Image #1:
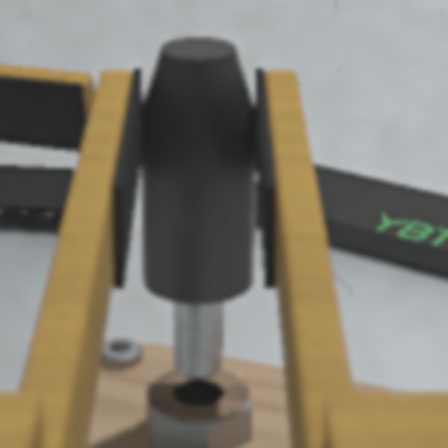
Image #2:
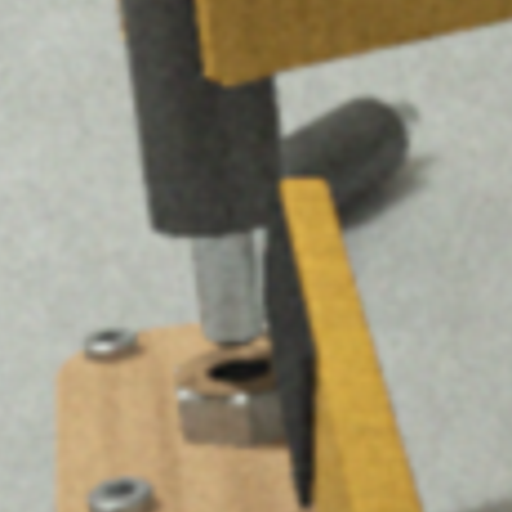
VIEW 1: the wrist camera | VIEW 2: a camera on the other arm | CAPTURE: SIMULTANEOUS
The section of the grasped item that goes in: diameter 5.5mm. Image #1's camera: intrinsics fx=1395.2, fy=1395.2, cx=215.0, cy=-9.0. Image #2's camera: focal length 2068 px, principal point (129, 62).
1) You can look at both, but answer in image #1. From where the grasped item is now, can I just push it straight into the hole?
Yes. It's lined up and straight, so slide it straight in.
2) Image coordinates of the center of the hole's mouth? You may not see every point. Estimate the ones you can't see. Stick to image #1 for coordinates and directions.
(198, 393)
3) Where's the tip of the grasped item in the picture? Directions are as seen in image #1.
(198, 370)
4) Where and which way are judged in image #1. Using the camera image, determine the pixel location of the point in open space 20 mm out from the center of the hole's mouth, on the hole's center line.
(198, 225)
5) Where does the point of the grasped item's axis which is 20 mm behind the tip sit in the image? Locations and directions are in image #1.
(198, 201)
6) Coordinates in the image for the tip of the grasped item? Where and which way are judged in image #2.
(235, 339)
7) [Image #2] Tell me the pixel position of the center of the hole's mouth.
(238, 370)
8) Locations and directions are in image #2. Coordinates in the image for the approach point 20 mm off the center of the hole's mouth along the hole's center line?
(211, 144)
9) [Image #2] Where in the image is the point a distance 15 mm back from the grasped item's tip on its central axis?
(214, 169)
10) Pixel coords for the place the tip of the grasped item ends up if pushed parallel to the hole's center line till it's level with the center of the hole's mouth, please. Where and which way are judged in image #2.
(239, 370)
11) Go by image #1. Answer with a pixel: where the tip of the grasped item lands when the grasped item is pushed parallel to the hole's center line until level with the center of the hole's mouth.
(198, 393)
